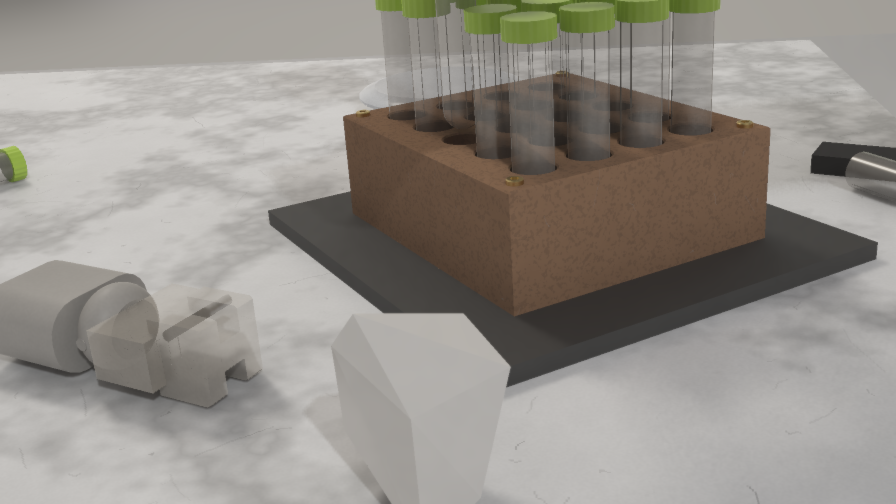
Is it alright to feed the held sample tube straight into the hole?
Yes. It's lined up and straight, so push it straight in.
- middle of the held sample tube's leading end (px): (463,128)
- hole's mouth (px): (464,138)
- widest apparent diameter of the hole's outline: 42 px
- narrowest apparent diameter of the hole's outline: 12 px
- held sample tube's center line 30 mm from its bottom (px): (457,33)
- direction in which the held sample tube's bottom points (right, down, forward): [0.07, 0.92, 0.38]
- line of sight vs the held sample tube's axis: 74.5°
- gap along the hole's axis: 3 mm
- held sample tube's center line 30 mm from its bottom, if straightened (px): (458,33)
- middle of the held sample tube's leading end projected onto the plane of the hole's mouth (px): (464,138)
